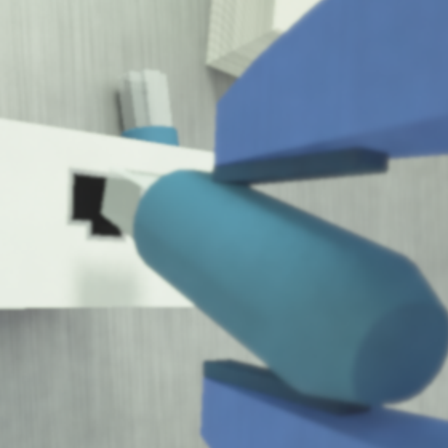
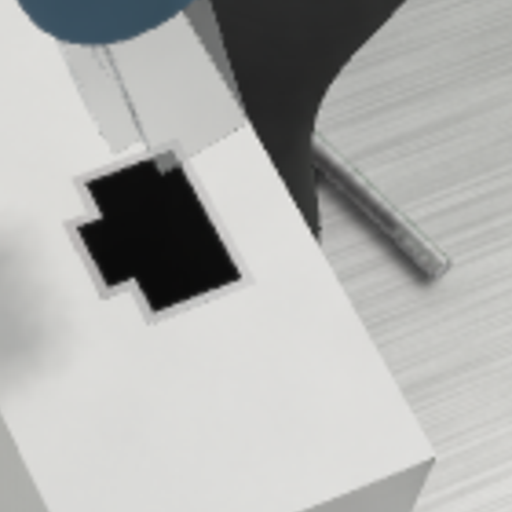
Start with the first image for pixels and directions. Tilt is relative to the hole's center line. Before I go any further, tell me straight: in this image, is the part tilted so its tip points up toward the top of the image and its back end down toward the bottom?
Yes
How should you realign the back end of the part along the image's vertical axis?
Tilt it up
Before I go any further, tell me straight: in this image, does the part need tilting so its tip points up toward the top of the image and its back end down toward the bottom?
No
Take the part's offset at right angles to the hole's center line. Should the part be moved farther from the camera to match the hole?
Yes
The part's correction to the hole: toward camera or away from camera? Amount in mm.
Away from camera, 2 mm.
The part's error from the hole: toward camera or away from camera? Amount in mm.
Toward camera, 2 mm.
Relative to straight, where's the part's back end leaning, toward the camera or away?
It's leaning toward the camera.
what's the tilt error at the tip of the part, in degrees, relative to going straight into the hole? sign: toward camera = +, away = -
-8°
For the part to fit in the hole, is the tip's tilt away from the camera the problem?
Yes
